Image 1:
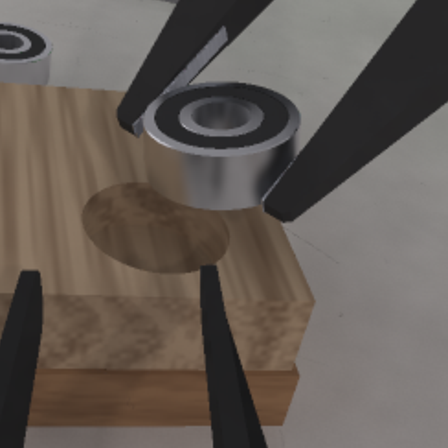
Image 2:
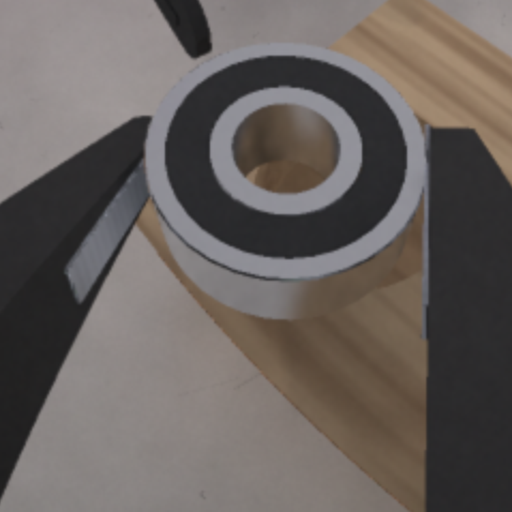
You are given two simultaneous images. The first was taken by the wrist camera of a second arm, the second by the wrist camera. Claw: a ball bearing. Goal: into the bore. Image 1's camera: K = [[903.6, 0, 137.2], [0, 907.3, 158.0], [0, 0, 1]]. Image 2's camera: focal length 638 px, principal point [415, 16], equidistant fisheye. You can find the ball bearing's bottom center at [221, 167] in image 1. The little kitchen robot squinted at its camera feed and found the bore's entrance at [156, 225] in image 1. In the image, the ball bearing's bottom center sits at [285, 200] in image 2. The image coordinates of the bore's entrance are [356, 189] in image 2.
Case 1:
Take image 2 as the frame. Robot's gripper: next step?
Swing the ball bearing's tail end 12° left and 2° closer to the camera, pivoting on its bottom. Move the ball bearing 12 mm right and 7 mm farther from the camera. Then slide it straight in.
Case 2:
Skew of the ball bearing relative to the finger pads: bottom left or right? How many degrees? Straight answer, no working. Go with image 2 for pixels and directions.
Left, 10°
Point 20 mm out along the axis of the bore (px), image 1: [169, 160]
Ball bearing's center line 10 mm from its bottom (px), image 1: [221, 132]
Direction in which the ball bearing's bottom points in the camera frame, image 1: [0.05, 0.86, 0.51]
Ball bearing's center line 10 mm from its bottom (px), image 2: [285, 165]
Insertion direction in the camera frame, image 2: [0.01, 0.64, 0.76]
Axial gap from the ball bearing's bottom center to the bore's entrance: 18 mm
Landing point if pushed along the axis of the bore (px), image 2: [304, 241]
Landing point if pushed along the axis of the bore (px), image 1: [206, 225]
